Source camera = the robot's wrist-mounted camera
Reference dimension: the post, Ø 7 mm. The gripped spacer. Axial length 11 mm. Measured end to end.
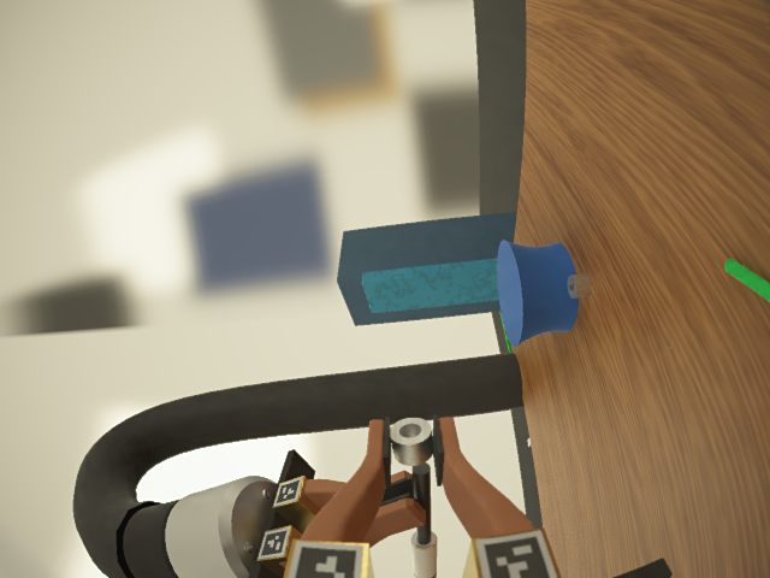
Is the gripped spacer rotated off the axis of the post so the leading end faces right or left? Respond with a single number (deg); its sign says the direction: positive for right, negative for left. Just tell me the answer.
3
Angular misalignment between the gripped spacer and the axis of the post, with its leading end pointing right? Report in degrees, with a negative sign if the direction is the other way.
3
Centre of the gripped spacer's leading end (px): (413, 452)
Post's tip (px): (421, 468)
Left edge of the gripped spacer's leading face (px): (393, 454)
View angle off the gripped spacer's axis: 46 deg
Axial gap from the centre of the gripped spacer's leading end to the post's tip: 9.0 mm
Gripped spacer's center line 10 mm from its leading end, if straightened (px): (412, 432)
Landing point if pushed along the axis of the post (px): (414, 468)
